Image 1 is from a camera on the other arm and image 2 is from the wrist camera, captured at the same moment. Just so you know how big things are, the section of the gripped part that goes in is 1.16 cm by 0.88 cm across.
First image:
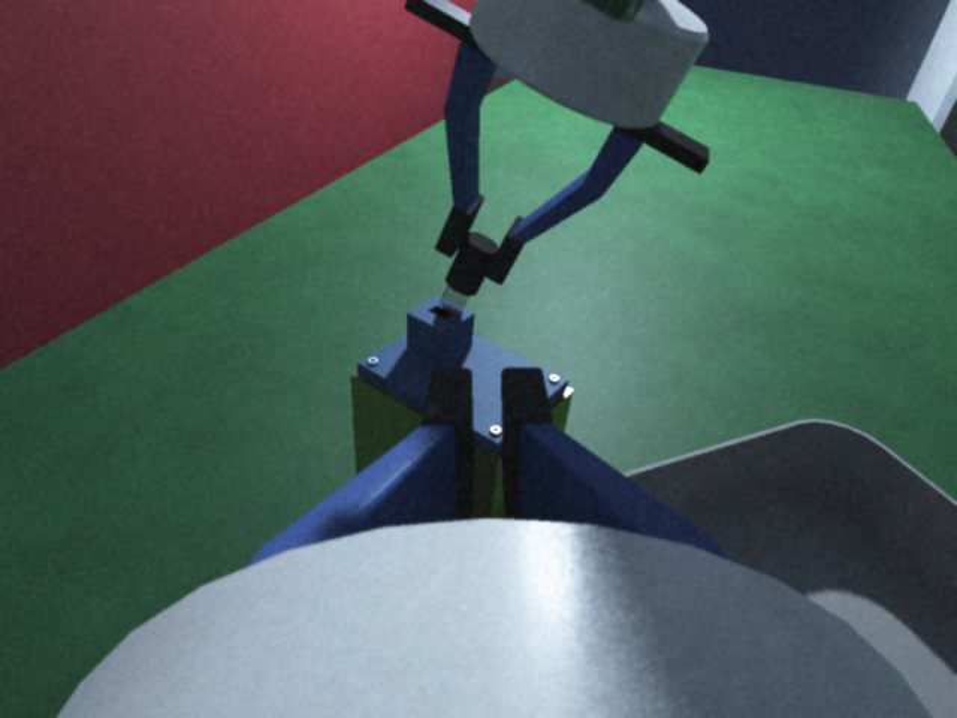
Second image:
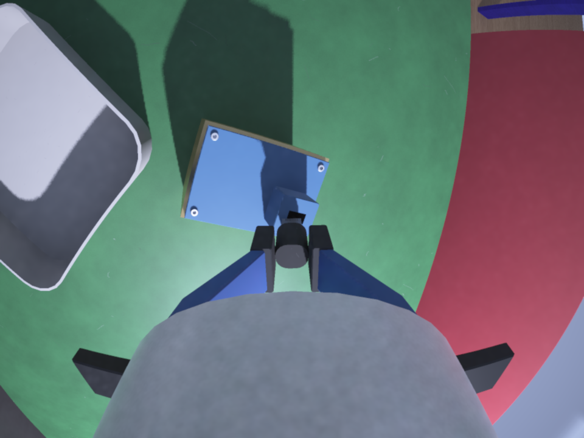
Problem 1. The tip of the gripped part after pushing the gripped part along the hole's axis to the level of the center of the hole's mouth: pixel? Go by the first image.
(450, 311)
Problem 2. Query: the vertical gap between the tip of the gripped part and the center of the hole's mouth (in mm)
2.0 mm
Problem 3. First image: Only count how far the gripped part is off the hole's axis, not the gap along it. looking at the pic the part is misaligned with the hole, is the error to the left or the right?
to the right
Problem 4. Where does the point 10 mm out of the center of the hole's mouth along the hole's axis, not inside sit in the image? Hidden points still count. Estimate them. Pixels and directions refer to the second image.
(302, 223)
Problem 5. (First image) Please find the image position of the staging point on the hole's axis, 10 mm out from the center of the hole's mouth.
(442, 295)
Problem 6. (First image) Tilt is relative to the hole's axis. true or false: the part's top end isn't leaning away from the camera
true
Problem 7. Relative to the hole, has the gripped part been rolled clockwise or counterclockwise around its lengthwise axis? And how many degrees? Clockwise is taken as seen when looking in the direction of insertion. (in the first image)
Counterclockwise, 20°
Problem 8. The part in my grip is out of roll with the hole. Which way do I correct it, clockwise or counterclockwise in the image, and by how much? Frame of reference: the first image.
Clockwise, by 20°.
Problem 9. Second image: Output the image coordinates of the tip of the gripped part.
(291, 223)
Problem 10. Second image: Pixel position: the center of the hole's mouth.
(296, 217)
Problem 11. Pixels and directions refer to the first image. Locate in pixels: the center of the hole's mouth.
(441, 312)
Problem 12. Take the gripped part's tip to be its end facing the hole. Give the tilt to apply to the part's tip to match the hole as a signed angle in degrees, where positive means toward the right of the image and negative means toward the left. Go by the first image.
+18°
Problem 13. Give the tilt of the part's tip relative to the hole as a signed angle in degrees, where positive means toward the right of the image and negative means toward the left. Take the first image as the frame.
-18°
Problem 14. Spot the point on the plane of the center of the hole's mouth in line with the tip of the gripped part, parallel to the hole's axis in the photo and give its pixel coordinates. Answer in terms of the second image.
(290, 222)
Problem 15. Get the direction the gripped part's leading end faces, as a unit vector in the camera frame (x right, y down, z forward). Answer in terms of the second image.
[-0.01, -0.37, 0.93]
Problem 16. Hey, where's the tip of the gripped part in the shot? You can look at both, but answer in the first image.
(450, 308)
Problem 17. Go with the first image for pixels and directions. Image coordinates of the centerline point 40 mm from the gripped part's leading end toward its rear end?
(481, 245)
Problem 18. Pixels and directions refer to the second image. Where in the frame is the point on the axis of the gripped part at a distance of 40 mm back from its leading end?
(291, 255)
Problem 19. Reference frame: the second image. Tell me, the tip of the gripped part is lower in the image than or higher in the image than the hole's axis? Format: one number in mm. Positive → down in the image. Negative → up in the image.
2.6
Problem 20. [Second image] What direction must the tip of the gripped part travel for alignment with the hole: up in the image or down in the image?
Up
